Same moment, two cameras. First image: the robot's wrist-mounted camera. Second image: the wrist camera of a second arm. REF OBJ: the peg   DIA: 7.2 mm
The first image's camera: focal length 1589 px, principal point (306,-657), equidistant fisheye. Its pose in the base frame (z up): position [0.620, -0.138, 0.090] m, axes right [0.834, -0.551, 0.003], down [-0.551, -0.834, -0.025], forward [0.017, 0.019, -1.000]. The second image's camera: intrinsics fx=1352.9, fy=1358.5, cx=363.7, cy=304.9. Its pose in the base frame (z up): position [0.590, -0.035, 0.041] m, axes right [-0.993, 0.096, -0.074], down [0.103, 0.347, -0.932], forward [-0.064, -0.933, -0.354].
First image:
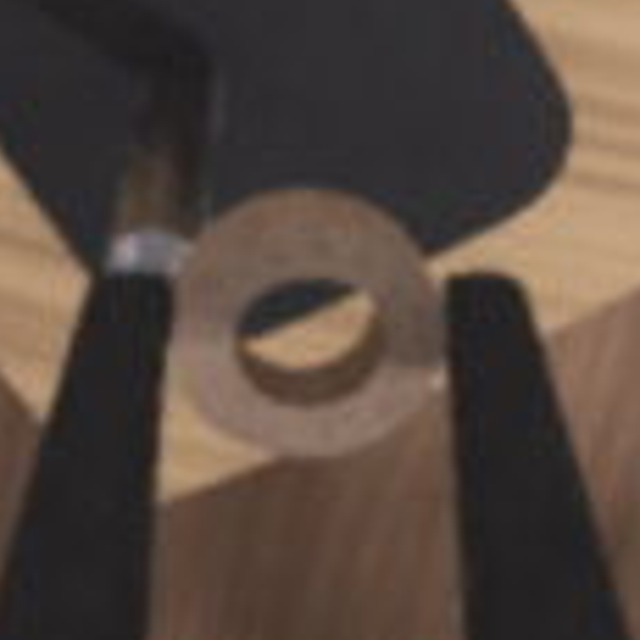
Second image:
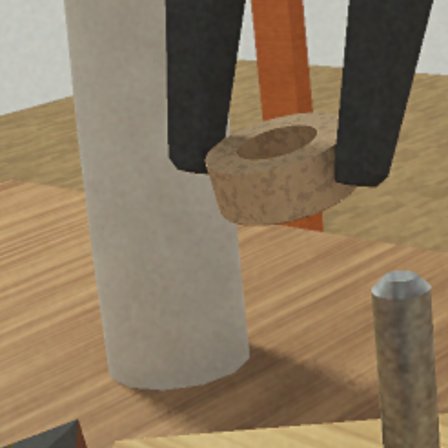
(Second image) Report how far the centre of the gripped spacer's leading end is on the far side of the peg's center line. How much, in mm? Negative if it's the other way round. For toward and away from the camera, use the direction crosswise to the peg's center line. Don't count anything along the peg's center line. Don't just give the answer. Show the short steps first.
The second image: leading end at (291,193), peg at (400,276)
The first image: leading end at (300,304), peg at (152,281)
Let g be the gap along the axis, d the offset away from the second image's camera, and s the offset to the right in the second image
s ≈ -12.1 mm
In the second image it looks 10.5 mm out along the axis: 0.94 g + 0.34 d + 0.01 s = 10.5
In the first image it looks 9.9 mm across the axis (right is positive): 0.64 d - 0.77 s = 9.9
Solving: g = 11.0 mm, d = 0.9 mm
Answer: 0.9
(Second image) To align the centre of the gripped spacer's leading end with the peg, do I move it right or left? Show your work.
Leading end at (291,193), peg at (400,276)
Gap along the axis ≈ 11.0 mm
Pushed straight on, it lands at (299,281)
Its miss has a component of 100.4 px left
Scale that way ≈ 8.32 px/mm
Offset = 100.4 / 8.32 = 12.1 mm
Answer: Right
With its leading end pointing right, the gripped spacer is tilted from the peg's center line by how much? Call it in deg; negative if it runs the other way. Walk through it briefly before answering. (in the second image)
Leading end at (291,193)
10 mm back along its center line: (269,114)
If it were straight, that would be at (283,109)
The difference has a component of 14.0 px left
At about 8.73 px/mm, that's 14.0 / 8.73 = 1.6 mm
Its rear end leans asin(1.6 / 10) = 9° that way, so its leading end points right
Answer: 9
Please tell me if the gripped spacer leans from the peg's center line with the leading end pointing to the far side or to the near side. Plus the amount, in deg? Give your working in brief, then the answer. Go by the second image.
Leading end at (291,193)
10 mm back along its center line: (269,114)
If it were straight, that would be at (283,109)
The difference has a component of 2.1 px to the near side
At about 1.93 px/mm, that's 2.1 / 1.93 = 1.1 mm
Its rear end leans asin(1.1 / 10) = 6° that way, so its leading end points to the far side
Answer: 6° to the far side
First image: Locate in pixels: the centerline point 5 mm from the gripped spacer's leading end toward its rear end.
(307,334)
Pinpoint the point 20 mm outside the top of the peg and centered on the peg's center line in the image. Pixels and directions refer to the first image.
(125,440)
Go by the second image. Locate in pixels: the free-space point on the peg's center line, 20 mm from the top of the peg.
(388,111)
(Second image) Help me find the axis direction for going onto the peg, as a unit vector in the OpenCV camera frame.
[0.07, 0.93, 0.35]
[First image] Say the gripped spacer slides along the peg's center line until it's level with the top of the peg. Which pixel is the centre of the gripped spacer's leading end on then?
(300,225)
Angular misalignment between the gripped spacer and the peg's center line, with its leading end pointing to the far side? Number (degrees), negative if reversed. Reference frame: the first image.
10
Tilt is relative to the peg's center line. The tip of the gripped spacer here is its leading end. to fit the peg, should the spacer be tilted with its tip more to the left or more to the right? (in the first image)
right
